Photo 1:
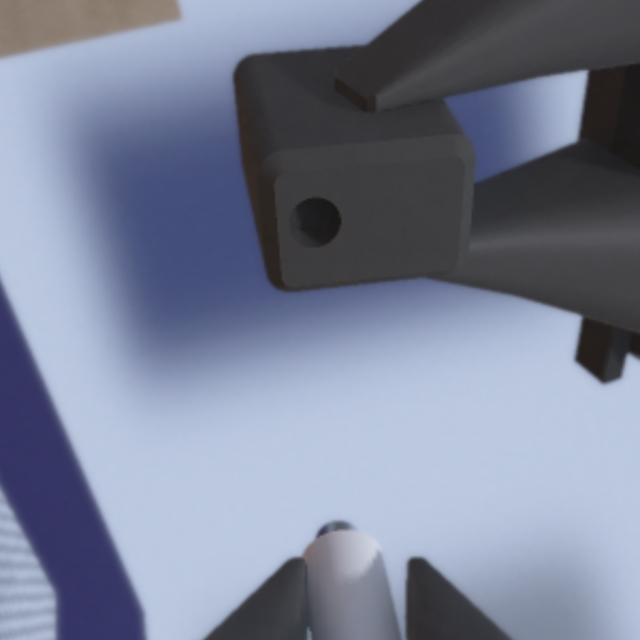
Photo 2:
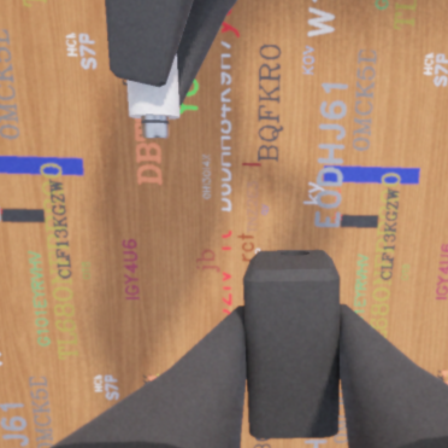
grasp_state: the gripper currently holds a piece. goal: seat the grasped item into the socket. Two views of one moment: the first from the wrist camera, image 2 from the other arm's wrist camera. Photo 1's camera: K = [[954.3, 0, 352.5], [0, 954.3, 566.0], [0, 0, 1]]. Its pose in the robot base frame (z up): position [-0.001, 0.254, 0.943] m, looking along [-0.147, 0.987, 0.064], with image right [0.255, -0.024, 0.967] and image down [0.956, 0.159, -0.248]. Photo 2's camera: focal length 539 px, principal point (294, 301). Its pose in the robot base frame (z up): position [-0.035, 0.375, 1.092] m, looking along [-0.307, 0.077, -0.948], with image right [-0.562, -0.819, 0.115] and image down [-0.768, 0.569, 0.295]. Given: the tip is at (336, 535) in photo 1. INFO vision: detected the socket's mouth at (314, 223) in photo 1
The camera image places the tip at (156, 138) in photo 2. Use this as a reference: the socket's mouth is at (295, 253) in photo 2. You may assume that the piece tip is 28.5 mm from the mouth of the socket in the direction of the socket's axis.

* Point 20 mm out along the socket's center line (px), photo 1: (338, 297)
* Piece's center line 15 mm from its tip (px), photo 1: (351, 611)
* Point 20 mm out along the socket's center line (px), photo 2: (293, 172)
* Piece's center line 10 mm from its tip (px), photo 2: (153, 95)
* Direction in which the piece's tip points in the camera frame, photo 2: [0.00, 0.98, 0.22]
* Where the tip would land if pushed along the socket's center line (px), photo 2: (164, 253)
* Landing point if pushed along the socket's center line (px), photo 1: (308, 416)
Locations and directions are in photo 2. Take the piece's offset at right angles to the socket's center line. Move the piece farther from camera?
No
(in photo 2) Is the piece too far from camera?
Yes
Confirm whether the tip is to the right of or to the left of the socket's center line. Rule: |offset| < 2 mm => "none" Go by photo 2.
Left
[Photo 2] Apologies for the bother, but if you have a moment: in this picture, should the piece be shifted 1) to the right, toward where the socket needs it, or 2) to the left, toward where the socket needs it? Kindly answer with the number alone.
1
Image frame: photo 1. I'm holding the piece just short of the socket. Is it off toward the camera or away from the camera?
It's off away from the camera.
